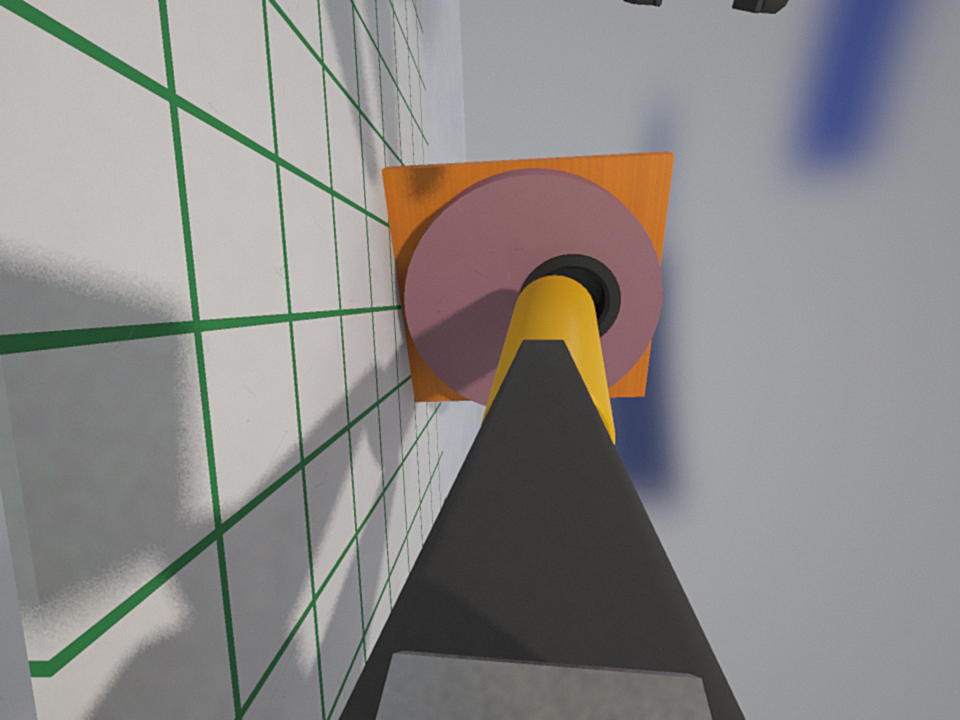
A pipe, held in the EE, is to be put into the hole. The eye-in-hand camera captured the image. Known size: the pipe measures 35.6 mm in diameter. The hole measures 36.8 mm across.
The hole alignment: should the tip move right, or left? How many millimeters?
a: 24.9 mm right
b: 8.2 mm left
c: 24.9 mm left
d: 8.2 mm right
d
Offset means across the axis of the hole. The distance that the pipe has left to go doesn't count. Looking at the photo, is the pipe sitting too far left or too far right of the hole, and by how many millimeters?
Too far left, 8.2 mm
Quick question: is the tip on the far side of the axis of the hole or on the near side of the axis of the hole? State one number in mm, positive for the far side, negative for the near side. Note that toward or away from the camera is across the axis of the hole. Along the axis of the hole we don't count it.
-11.1
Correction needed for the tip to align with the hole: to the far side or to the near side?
Far side
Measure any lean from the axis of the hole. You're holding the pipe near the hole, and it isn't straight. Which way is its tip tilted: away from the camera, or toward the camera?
away
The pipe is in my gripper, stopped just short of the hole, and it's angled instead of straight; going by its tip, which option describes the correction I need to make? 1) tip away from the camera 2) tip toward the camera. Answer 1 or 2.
2
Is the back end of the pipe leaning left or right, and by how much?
Left, 5°
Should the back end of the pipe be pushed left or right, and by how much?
Right, 5°
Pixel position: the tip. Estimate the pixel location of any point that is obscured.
(554, 314)
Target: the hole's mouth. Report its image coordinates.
(569, 304)
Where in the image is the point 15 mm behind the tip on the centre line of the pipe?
(553, 326)
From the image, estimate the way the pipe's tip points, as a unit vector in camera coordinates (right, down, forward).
[0.15, -0.41, 0.90]
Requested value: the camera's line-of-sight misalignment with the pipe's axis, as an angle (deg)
19
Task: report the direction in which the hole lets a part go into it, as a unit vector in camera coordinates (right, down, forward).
[0.04, -0.49, 0.87]
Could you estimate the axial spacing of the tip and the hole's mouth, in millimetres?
31.0
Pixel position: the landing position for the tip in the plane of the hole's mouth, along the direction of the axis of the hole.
(548, 289)
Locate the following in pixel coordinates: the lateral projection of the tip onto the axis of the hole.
(577, 331)
